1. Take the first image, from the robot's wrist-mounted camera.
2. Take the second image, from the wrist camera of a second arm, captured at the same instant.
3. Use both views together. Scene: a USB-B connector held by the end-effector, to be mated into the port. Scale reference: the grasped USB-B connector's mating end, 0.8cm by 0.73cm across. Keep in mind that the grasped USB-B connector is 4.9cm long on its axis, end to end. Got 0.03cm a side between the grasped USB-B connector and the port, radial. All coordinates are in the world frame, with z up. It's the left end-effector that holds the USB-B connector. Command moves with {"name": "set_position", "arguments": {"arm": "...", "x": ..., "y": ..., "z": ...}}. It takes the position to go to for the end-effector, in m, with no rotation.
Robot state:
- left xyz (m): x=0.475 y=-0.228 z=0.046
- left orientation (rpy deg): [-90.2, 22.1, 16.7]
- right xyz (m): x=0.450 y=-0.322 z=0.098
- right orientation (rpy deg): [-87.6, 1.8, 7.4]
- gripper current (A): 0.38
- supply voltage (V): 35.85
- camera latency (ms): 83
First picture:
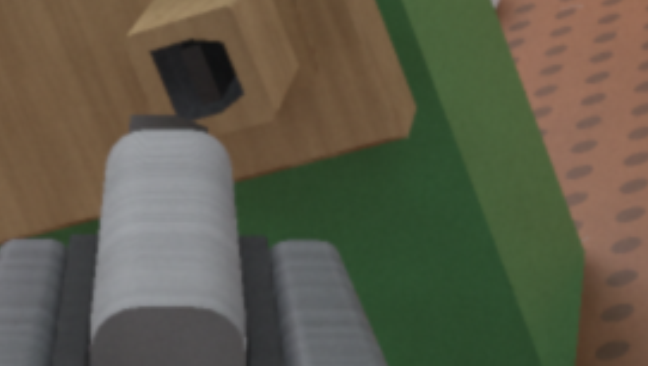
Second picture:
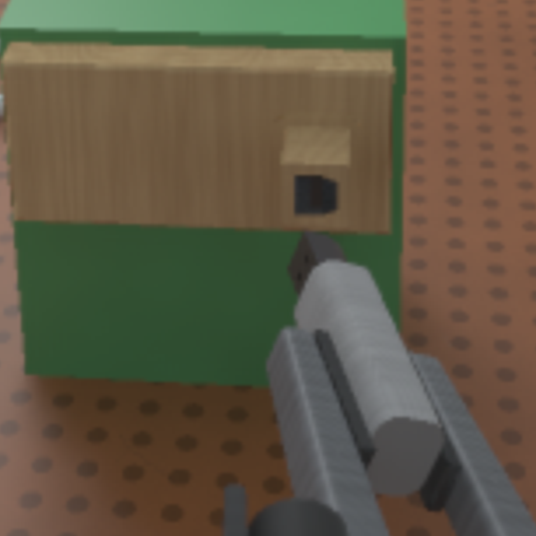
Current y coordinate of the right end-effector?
-0.322

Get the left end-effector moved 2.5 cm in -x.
{"name": "set_position", "arguments": {"arm": "left", "x": 0.450, "y": -0.228, "z": 0.046}}
